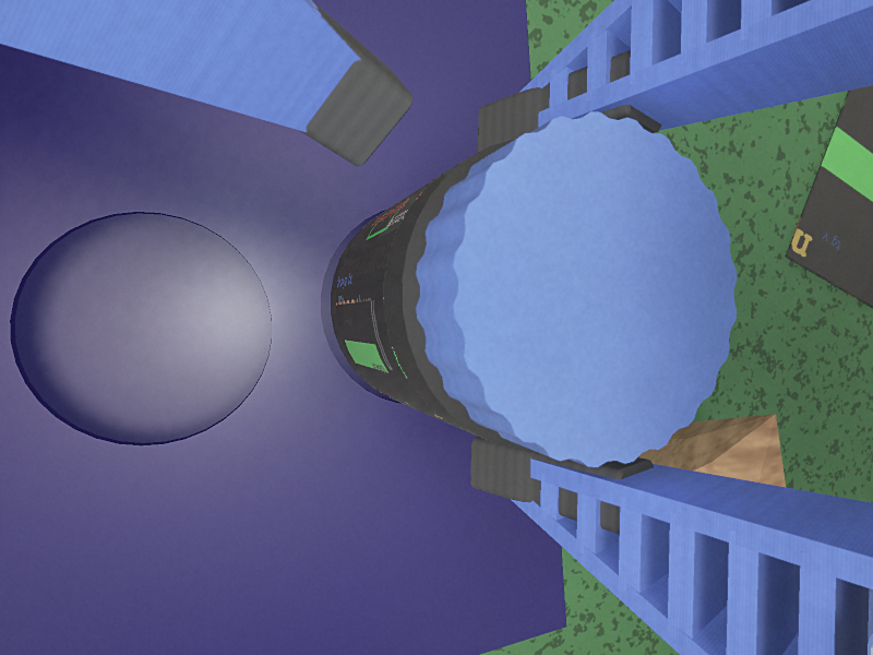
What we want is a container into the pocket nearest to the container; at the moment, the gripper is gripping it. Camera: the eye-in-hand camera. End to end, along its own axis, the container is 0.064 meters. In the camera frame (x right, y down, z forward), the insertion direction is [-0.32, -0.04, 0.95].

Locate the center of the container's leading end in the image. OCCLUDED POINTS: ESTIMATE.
[427, 304]
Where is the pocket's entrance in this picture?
[421, 305]
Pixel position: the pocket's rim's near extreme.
[320, 305]
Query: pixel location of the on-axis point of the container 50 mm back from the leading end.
[548, 295]
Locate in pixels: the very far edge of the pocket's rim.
[511, 305]
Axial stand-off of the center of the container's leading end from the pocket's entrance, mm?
4.5 mm
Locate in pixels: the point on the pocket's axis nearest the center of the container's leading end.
[427, 305]
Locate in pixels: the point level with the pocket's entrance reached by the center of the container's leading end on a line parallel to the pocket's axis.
[421, 304]
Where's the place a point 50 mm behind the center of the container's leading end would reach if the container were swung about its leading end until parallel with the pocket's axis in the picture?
[530, 304]
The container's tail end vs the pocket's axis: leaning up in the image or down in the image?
up
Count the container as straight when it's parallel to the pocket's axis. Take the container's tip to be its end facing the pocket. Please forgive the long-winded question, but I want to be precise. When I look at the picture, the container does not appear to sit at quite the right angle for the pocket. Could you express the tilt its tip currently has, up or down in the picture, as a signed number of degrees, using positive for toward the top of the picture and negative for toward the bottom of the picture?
-2°
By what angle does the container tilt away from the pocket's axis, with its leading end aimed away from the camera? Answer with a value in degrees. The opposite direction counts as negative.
-4
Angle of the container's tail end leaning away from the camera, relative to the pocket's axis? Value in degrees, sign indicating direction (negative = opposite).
4
